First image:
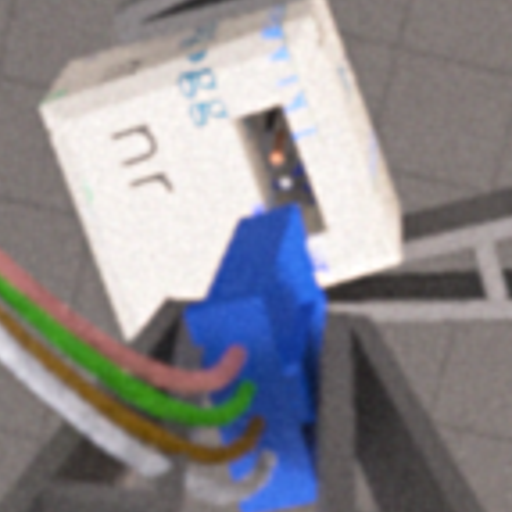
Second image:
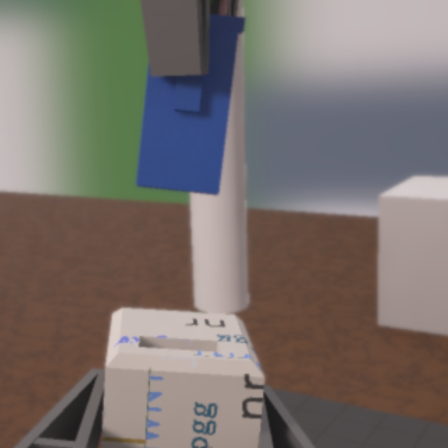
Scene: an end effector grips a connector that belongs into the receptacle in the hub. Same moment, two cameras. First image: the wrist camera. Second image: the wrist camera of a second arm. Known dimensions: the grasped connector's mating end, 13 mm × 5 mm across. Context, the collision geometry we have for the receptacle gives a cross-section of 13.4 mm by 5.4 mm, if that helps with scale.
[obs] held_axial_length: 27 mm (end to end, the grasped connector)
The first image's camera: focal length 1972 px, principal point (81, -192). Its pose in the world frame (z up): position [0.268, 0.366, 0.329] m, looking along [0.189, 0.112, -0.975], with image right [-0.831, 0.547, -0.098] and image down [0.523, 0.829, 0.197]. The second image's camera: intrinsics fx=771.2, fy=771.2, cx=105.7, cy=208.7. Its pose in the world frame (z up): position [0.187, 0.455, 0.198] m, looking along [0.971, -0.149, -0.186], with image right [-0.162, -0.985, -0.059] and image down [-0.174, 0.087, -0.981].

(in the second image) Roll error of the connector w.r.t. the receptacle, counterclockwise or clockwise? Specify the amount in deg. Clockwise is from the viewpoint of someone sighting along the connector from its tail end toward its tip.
4 degrees clockwise

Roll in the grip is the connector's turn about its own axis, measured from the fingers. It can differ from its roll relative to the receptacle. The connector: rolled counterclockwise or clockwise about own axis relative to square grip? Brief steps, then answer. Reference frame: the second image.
Across its tip, its midline runs from (136, 185) to (218, 193)
Square in the fingers, that would run from (140, 183) to (216, 195)
So it's rolled about 20° counterclockwise
Answer: counterclockwise

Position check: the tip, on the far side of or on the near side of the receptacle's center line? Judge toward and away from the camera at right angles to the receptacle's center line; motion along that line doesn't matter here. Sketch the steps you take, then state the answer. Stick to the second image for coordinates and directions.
The second image: tip at (177, 189), receptacle at (179, 343)
The first image: tip at (289, 284), receptacle at (280, 175)
Let g be the gap along the axis, d the offset away from the second image's camera, and s the offset to the right in the second image
s ≈ -1.9 mm
In the second image it looks 24.1 mm out along the axis: 0.94 g + 0.34 d = 24.1
In the first image it looks 2.3 mm across the axis (right is positive): -0.9 d - 0.44 s = 2.3
Solving: g = 26.2 mm, d = -1.6 mm
Answer: near side

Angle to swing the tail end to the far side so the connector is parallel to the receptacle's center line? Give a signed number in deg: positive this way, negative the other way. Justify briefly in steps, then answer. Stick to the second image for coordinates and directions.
If it were straight, the connector would be seen about 82° from end-on
It's seen about 84° from end-on
Its tail end leans 84 - 82 = 2° to the far side, so its tip points to the near side
Answer: -2

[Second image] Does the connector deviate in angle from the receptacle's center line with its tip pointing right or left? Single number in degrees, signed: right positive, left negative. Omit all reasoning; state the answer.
-3

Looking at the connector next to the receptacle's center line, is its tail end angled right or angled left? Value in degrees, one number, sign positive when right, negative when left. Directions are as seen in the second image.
+3
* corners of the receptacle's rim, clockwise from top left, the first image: (229, 118), (282, 101), (331, 232), (277, 249)
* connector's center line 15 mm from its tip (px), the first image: (270, 346)
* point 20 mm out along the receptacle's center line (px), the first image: (268, 243)
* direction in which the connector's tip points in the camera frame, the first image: [0.20, -0.07, 0.98]
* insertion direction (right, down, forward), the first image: [0.15, -0.10, 0.98]
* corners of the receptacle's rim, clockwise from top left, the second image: (139, 336), (217, 340), (220, 352), (138, 347)
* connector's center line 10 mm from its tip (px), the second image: (184, 126)
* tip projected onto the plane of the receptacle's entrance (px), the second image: (167, 346)
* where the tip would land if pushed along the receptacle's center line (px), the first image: (302, 190)
